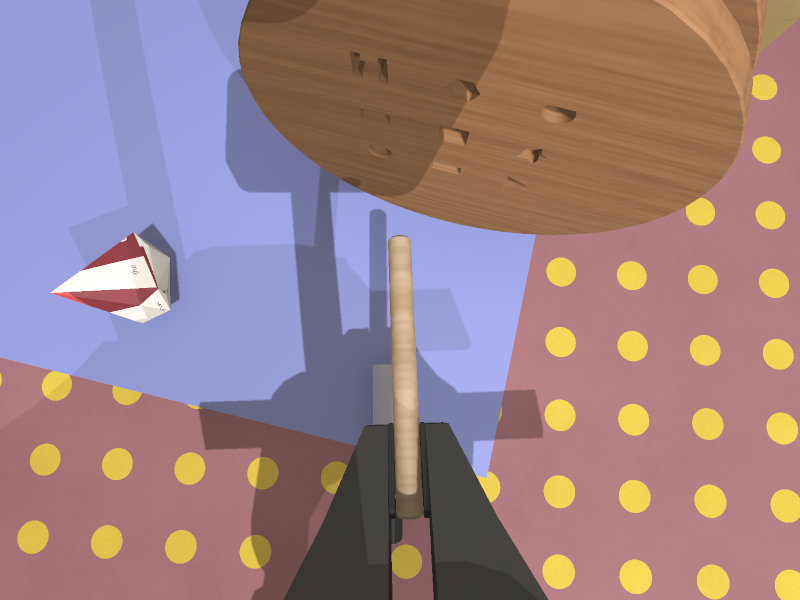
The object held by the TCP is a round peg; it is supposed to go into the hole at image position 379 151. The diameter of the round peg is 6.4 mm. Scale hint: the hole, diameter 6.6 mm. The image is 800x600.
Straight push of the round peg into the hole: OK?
No. Tilt the round peg's back end 16° left and 11° to the far side, pivoting on its leading end. Move the round peg 12.1 mm left and 2.7 mm to the far side. Then slide it straight in.
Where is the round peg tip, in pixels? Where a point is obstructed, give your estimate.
(399, 238)
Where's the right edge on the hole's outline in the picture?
(390, 154)
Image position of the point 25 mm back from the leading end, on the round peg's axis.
(402, 325)
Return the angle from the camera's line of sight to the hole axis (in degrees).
66°
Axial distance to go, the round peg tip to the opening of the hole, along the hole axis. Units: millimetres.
24.0 mm
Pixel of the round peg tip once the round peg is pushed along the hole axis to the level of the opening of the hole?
(421, 160)
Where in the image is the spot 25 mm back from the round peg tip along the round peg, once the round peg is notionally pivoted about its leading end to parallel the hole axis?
(375, 324)
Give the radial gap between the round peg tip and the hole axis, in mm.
12.4 mm
